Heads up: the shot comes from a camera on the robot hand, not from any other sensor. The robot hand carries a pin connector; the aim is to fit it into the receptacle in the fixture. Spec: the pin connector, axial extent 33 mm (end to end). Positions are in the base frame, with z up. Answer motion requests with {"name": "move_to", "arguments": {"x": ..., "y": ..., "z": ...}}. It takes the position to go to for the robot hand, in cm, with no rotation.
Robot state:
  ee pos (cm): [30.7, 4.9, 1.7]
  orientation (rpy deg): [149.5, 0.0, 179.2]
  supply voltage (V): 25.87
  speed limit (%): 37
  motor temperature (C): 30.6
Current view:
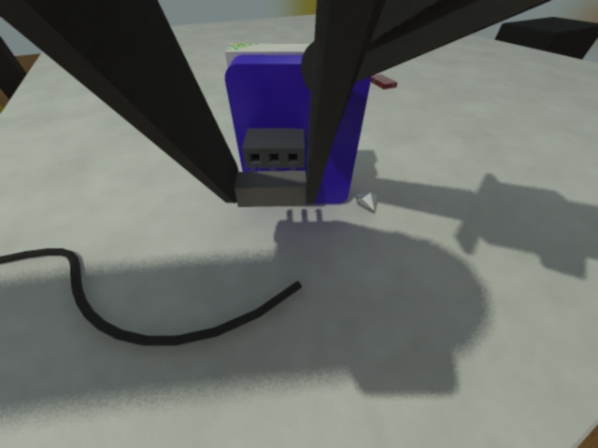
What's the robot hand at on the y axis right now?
4.9 cm

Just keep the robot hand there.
{"name": "move_to", "arguments": {"x": 30.7, "y": 4.9, "z": 1.7}}

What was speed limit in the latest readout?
37%
